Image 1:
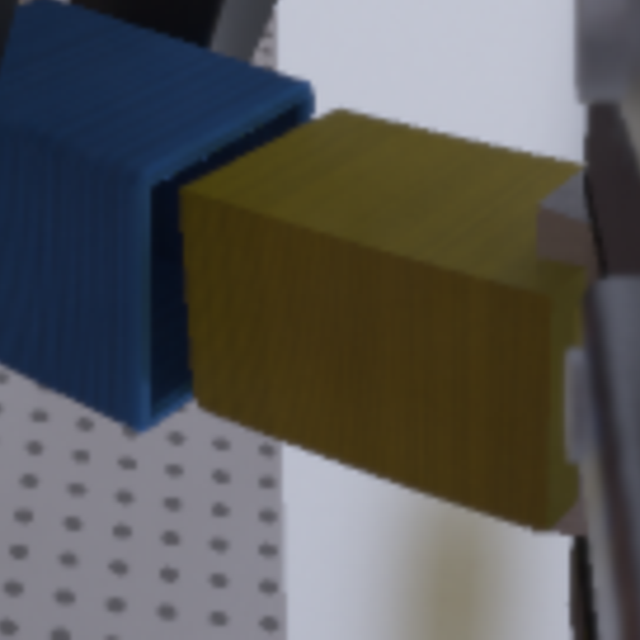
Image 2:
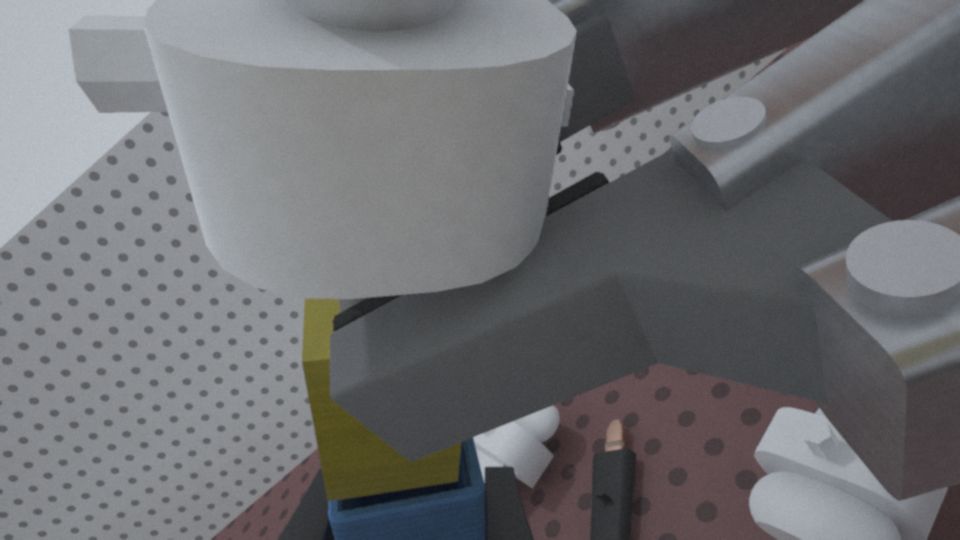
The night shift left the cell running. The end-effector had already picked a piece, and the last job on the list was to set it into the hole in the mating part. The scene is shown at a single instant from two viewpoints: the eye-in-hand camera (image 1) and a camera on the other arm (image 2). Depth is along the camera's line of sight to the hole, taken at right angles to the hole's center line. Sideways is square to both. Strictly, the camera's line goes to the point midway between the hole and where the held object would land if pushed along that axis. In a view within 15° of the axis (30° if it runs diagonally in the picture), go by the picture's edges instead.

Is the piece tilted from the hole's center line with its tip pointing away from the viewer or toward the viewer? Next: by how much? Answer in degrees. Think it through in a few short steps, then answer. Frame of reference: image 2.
If it were straight, the piece would be seen about 40° from end-on
It's seen about 35° from end-on
Its tail end leans 40 - 35 = 5° toward the viewer, so its tip points away from the viewer
Answer: Away, 5 deg

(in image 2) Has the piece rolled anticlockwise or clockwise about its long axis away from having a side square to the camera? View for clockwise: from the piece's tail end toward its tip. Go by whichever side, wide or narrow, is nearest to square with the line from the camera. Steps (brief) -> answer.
Across its tip, its midline runs from [331, 447] to [444, 432]
Square to the camera, that would run from [331, 445] to [444, 434]
So it's rolled about 2° anticlockwise
Answer: Anticlockwise

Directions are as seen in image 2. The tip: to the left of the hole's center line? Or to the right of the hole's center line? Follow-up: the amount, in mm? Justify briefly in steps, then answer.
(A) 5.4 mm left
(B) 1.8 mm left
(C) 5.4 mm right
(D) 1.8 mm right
Tip at [388, 439], hole at [402, 443]
Gap along the axis ≈ 1.3 mm
Pushed straight in, it lands at [389, 445]
Its miss has a component of 12.3 px to the left
Scale that way ≈ 7.02 px/mm
Offset = 12.3 / 7.02 = 1.8 mm
Answer: B

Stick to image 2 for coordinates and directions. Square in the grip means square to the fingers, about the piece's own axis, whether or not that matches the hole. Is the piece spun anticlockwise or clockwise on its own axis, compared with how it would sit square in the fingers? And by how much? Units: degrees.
Anticlockwise, 1 deg

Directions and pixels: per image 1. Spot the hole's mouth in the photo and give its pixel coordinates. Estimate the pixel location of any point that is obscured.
[231, 256]

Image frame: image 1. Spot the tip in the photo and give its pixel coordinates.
[261, 252]

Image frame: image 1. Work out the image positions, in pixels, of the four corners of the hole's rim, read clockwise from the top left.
[155, 190], [304, 105], [295, 309], [154, 411]

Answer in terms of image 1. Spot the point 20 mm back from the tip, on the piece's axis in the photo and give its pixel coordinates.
[514, 329]

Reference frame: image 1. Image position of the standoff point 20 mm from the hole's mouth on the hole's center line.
[492, 347]

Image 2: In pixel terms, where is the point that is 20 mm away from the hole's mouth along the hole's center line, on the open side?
[387, 340]

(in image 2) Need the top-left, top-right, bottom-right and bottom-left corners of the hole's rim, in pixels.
[341, 408], [451, 391], [471, 484], [341, 508]

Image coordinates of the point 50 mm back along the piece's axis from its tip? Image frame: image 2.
[371, 103]

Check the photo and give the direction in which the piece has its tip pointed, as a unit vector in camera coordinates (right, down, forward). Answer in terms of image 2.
[-0.07, 0.78, 0.62]

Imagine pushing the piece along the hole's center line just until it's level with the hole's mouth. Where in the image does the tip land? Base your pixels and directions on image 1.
[245, 246]

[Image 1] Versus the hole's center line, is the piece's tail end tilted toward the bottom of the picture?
No
